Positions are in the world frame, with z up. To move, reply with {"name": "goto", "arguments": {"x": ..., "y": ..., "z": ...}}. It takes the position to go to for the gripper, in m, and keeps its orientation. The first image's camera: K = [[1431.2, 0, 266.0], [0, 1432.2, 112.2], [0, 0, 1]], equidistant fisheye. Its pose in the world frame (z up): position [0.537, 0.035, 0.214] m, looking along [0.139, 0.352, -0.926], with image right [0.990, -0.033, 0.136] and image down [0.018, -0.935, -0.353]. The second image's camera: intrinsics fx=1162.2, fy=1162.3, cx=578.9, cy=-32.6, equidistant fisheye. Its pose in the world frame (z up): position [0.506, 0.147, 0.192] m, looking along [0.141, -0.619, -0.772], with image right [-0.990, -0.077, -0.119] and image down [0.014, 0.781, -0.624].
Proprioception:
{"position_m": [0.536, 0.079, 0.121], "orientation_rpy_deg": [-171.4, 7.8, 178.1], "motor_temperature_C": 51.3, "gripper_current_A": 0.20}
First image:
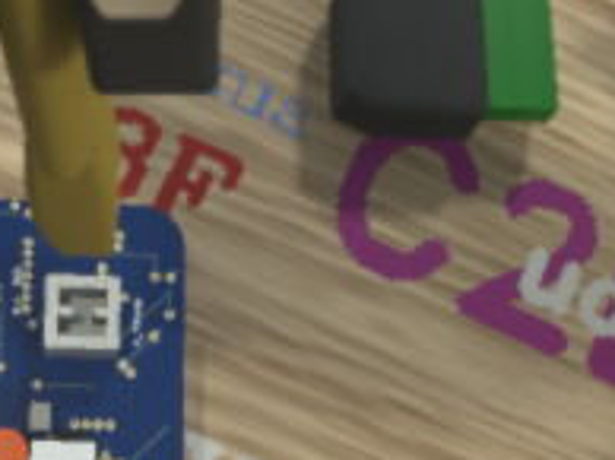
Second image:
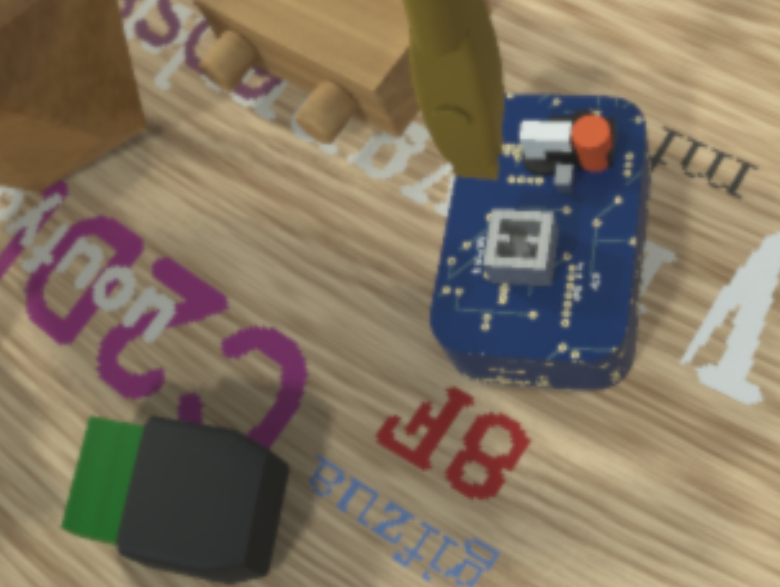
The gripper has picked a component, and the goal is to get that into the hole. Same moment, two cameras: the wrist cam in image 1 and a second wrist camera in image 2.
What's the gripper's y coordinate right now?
0.079 m
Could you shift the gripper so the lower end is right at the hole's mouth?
{"name": "goto", "arguments": {"x": 0.536, "y": 0.077, "z": 0.093}}
